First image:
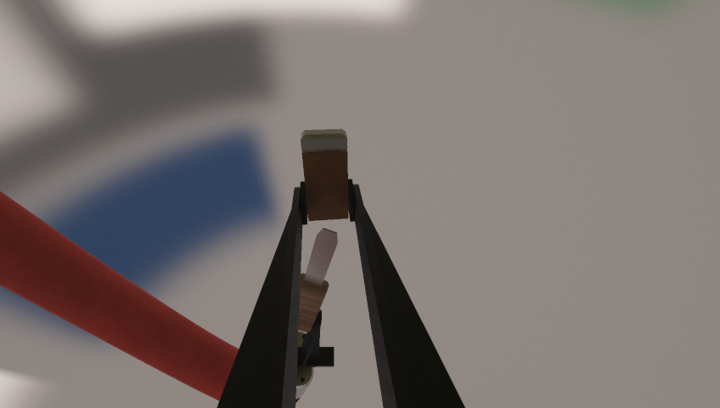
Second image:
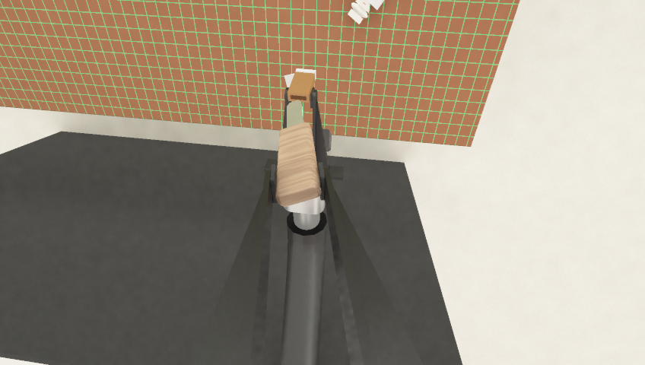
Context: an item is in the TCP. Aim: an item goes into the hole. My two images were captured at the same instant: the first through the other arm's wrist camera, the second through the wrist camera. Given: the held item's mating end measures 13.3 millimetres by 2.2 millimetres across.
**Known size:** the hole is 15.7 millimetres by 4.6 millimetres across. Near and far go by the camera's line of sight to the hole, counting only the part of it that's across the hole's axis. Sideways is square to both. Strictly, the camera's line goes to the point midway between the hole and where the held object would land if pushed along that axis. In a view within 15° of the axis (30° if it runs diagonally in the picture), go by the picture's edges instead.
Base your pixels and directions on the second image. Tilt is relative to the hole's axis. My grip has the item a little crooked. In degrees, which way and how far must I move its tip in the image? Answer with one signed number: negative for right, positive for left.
-7°
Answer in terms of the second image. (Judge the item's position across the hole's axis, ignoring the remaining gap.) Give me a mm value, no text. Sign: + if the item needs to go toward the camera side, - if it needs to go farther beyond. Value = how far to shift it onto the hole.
-5.7
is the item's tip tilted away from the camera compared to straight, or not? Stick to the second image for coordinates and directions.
yes
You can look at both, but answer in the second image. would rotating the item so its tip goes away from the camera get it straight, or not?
no
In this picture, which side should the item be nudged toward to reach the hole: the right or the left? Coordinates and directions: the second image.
It should be nudged toward the right.
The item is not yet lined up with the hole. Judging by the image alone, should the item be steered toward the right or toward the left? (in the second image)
Toward the right
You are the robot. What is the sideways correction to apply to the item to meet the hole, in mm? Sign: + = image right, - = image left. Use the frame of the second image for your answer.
+2.4 mm
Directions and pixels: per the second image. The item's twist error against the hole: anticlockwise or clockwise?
The twist error is anticlockwise.
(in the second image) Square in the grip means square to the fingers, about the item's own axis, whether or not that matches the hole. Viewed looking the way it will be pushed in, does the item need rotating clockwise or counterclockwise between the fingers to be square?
clockwise
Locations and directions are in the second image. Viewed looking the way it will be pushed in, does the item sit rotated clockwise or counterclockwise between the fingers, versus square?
counterclockwise
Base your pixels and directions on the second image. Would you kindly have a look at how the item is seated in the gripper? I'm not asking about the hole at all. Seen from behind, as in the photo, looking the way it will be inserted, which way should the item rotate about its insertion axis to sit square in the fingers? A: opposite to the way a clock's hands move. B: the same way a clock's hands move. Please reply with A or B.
B
